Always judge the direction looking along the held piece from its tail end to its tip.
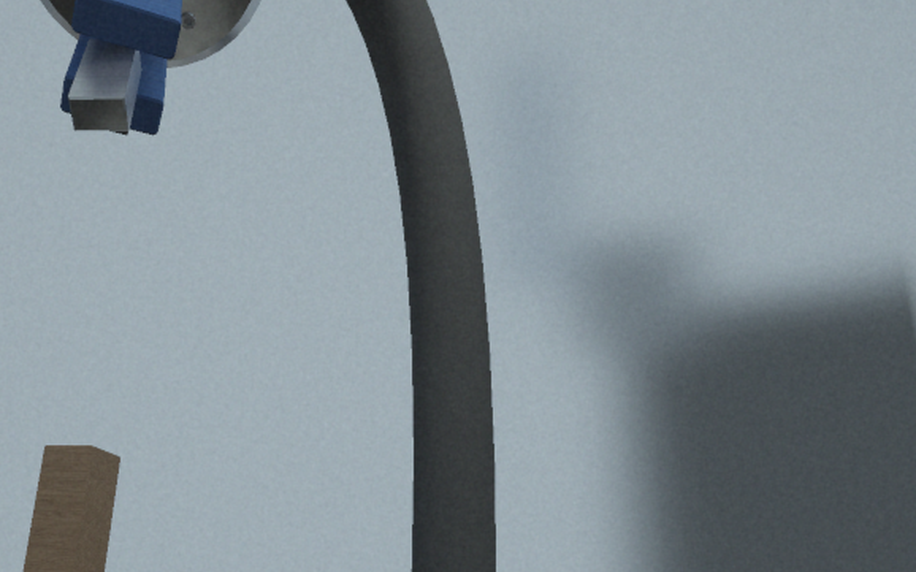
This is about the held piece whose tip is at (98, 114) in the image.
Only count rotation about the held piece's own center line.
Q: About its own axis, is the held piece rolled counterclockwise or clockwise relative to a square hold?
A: Clockwise
